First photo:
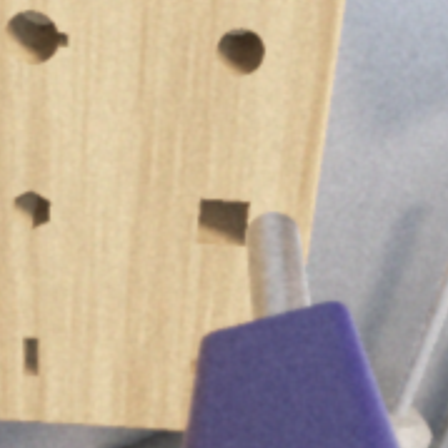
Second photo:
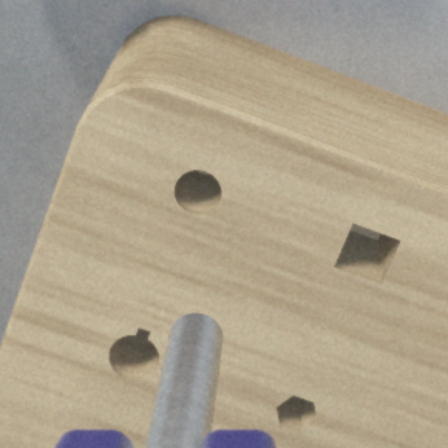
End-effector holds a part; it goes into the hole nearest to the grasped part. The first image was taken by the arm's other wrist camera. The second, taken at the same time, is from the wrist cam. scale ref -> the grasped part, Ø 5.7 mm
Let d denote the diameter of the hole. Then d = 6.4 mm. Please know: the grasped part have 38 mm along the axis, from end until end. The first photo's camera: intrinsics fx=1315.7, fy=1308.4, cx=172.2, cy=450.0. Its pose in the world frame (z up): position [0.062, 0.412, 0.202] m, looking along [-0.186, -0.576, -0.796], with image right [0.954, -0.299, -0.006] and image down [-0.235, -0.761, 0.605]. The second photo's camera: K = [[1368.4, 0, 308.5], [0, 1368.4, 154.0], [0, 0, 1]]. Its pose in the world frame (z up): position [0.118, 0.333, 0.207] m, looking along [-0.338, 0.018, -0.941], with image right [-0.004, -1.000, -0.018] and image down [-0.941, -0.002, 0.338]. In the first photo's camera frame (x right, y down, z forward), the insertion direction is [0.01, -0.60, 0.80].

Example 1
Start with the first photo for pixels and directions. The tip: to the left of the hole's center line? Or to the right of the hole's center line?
Right
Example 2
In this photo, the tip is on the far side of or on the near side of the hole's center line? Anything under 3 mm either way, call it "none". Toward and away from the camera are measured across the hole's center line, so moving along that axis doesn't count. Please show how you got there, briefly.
The first photo: tip at (272, 233), hole at (240, 52)
The second photo: tip at (196, 335), hole at (197, 192)
Let g be the gap along the axis, d the offset away from the first photo's camera, and s the offset to the right in the first photo
s ≈ 1.4 mm
In the first photo it looks 18.5 mm out along the axis: 0.35 g + 0.94 d - 0.01 s = 18.5
In the second photo it looks 14.5 mm out along the axis: 0.38 g - 0.09 d - 0.92 s = 14.5
Solving: g = 42.5 mm, d = 3.9 mm
=> Far side
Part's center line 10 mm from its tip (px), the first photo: (278, 282)
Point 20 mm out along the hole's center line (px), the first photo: (246, 114)
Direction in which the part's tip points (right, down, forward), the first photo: [0.00, -0.62, 0.79]
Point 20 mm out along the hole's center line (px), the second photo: (182, 252)
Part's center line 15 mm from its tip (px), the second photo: (184, 408)
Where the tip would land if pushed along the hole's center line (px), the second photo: (227, 187)
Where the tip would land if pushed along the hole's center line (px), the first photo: (254, 78)
